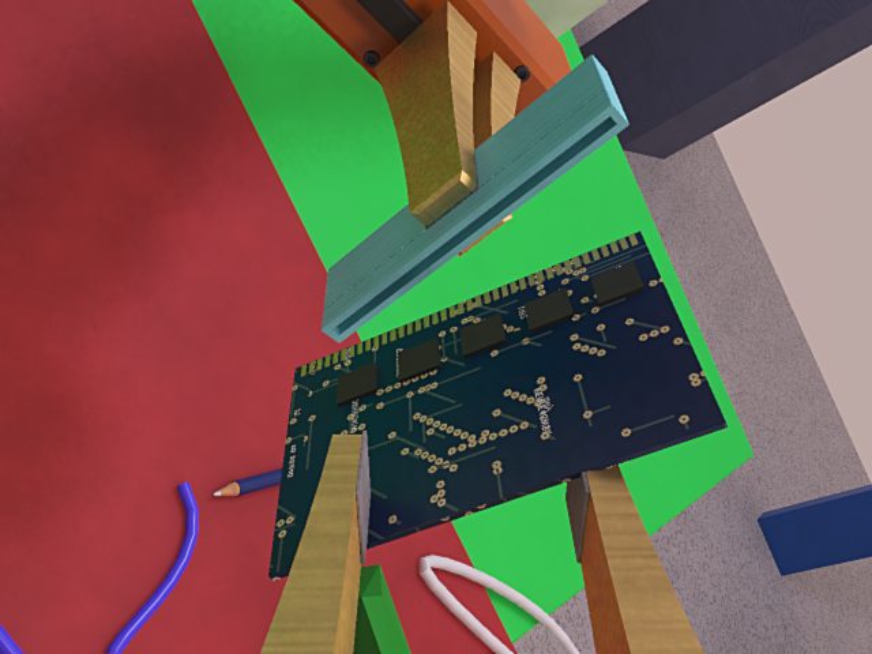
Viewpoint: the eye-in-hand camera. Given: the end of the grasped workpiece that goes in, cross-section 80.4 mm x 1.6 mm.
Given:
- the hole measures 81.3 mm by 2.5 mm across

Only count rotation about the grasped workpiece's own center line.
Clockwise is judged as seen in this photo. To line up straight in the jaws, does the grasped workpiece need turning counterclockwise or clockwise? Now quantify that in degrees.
25° clockwise

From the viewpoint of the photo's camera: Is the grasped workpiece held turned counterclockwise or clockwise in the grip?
Counterclockwise

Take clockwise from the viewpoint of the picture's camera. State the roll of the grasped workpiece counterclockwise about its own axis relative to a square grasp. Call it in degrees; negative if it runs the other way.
+25
